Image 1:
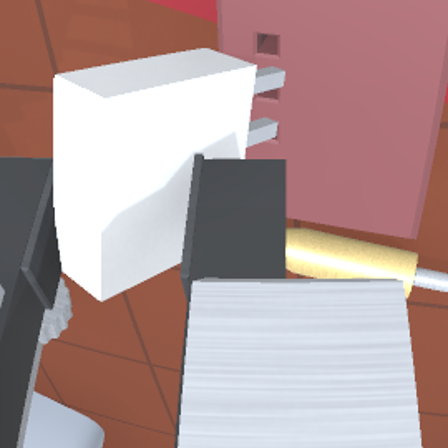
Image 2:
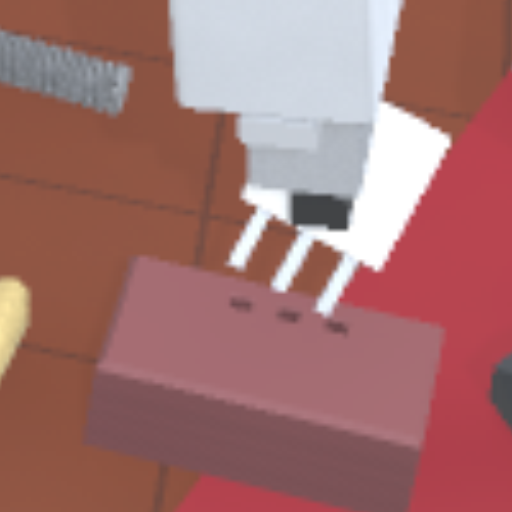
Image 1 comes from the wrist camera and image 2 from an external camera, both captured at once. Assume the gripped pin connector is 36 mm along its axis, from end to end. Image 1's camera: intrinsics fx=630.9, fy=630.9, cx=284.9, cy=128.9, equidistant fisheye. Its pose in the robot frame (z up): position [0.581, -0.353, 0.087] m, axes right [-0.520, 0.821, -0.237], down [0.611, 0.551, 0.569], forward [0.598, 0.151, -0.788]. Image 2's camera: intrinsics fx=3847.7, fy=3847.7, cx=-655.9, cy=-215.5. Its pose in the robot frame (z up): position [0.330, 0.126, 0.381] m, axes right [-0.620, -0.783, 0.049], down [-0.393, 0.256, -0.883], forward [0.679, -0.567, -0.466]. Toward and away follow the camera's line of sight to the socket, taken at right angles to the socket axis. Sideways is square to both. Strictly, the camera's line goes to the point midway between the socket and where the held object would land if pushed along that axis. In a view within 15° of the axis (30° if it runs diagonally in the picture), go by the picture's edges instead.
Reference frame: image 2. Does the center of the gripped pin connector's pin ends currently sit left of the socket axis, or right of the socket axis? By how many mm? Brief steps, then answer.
Tip at [277, 288], socket at [288, 313]
Gap along the axis ≈ 5.9 mm
Pushed straight in, it lands at [272, 317]
Its miss has a component of 15.1 px left
Scale that way ≈ 6.14 px/mm
Offset = 15.1 / 6.14 = 2.5 mm
Answer: left, 2.5 mm

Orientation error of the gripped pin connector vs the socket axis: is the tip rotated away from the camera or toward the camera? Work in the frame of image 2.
toward

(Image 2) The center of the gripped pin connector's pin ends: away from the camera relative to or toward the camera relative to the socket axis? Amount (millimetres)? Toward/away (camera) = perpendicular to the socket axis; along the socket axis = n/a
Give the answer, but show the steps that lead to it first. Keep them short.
Image 2: tip at [277, 288], socket at [288, 313]
Image 1: tip at [270, 126], socket at [266, 91]
Let g be the gap along the axis, d the offset away from image 2's camera, and s the offset to the right in image 2
s ≈ -2.5 mm
In image 2 it looks 3.8 mm out along the axis: 0.83 g + 0.55 d = 3.8
In image 1 it looks 2.9 mm across the axis (right is positive): -0.91 d - 0.41 s = 2.9
Solving: g = 5.9 mm, d = -2.1 mm
Answer: toward, 2.1 mm

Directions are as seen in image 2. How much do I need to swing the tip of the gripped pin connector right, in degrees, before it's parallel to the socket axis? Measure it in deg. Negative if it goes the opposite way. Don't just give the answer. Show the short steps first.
Tip at [277, 288]
10 mm back along its center line: [306, 236]
If it were straight, that would be at [287, 238]
The difference has a component of 18.1 px right
At about 6.2 px/mm, that's 18.1 / 6.2 = 2.9 mm
Its rear end leans asin(2.9 / 10) = 17° that way, so its tip points left
Answer: 17

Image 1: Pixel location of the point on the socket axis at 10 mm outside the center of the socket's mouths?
[248, 127]

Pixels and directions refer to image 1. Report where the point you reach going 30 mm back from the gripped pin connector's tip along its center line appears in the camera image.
[113, 180]

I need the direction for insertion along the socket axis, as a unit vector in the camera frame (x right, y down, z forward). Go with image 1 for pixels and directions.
[0.24, -0.57, 0.79]

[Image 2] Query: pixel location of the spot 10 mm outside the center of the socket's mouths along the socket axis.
[298, 264]

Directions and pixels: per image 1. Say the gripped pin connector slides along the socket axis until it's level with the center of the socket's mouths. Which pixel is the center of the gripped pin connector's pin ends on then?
[280, 105]

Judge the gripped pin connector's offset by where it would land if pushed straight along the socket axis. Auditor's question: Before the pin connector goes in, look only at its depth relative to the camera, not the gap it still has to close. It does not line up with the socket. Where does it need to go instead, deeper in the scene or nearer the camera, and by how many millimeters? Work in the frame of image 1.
Nearer the camera, 1.5 mm

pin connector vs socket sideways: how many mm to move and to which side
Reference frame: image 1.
2.9 mm, left

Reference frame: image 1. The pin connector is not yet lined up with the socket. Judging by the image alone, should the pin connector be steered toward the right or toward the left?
Toward the left
